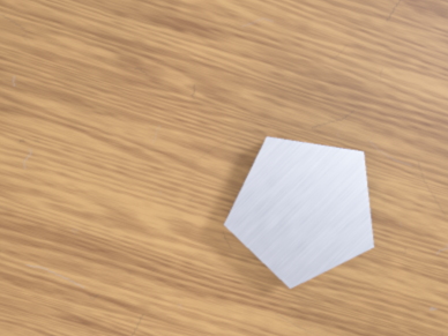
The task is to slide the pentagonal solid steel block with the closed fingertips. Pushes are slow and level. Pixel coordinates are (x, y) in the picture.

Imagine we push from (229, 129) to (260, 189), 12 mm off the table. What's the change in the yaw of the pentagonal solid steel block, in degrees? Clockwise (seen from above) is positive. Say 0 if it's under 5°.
-17
